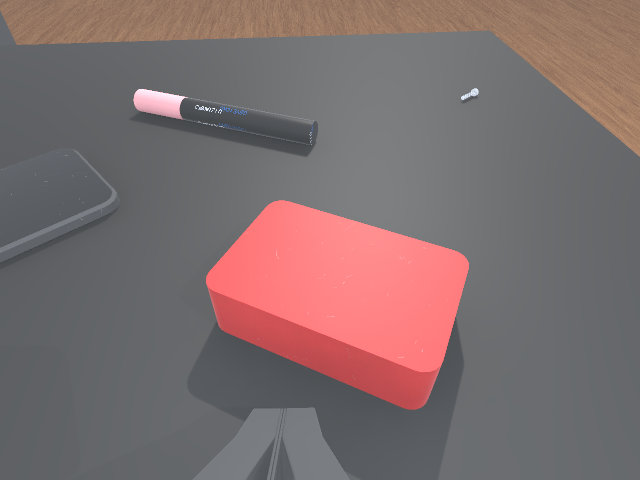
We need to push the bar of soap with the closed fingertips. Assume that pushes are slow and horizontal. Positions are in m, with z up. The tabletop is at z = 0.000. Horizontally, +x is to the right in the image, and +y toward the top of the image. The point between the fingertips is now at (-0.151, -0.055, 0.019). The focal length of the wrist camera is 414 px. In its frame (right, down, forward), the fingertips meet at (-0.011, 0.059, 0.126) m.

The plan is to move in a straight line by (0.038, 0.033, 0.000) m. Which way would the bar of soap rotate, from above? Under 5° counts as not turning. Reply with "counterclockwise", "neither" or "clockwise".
counterclockwise

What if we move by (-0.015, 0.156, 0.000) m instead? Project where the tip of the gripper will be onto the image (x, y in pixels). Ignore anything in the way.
(274, 154)

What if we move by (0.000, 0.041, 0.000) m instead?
(290, 321)

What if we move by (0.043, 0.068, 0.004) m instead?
(397, 260)

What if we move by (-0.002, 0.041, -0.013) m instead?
(286, 340)

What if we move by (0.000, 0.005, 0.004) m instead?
(284, 410)
